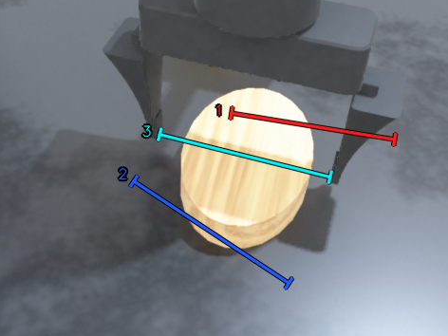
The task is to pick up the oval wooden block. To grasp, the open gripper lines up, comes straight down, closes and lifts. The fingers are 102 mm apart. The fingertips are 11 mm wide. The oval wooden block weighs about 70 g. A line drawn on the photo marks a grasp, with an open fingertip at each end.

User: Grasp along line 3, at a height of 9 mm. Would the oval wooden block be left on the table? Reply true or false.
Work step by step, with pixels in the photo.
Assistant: Open fingertips: [159, 134] and [330, 177]
Way in: clear.
The fingers overlap it by 10 mm from their tips.
Width at the pads: 72 mm
Once gripped, the pads press on it head-on.
Weight: about 70 g
Center of mass: [246, 160], 4 mm horizontally from the middle of where it's gripped
The pads can hold that.
Answer: false
